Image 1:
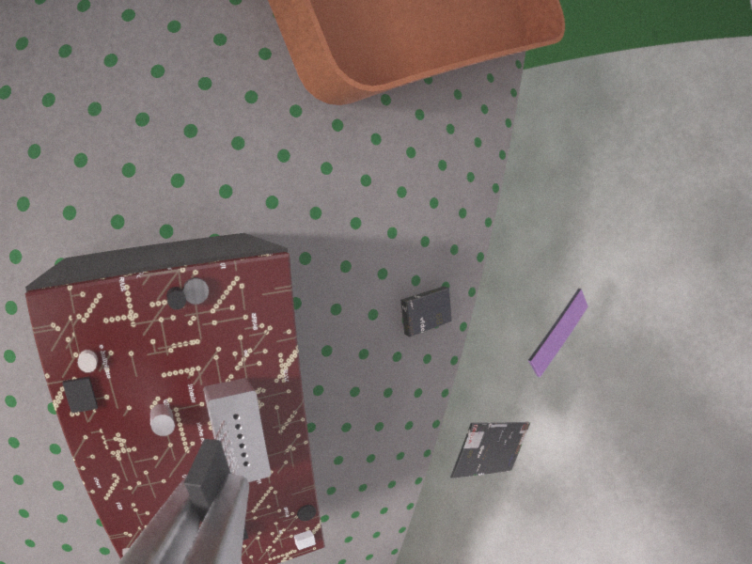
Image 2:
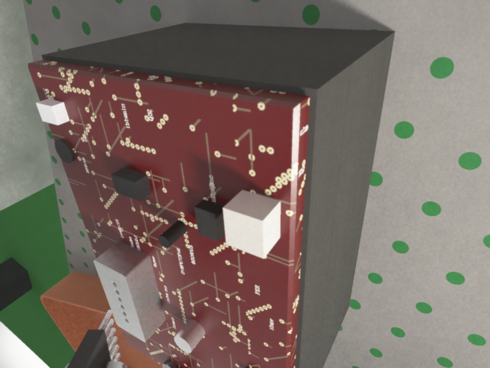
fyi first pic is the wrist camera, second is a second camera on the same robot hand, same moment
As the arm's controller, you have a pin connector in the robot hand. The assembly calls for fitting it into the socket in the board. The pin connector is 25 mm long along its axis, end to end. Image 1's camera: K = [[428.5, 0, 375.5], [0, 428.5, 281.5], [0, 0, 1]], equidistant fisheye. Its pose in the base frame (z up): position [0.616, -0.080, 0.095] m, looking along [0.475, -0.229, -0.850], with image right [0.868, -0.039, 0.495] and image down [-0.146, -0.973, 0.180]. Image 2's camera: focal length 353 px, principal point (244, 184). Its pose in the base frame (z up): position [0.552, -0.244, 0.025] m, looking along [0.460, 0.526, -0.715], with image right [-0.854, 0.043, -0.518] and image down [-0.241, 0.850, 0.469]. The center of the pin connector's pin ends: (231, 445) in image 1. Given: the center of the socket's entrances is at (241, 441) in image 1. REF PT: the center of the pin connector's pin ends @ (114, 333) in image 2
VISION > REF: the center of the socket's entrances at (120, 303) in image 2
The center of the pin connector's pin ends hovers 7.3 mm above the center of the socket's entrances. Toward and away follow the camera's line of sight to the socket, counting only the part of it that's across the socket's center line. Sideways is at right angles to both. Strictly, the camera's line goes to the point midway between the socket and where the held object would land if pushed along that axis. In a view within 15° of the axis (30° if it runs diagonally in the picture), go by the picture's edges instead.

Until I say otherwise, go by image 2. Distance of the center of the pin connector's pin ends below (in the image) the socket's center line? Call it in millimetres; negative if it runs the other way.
5.7
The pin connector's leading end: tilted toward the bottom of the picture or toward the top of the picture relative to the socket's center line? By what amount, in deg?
Up, 17°
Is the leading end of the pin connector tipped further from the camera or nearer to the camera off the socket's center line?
Further
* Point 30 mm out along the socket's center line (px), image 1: (270, 500)
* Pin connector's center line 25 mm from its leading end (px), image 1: (204, 513)
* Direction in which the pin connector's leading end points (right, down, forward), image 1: [0.01, -0.38, 0.92]
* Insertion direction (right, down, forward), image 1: [-0.50, -0.18, 0.85]
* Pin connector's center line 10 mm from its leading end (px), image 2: (102, 360)
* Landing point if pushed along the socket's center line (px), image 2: (131, 316)
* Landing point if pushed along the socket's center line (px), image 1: (226, 433)
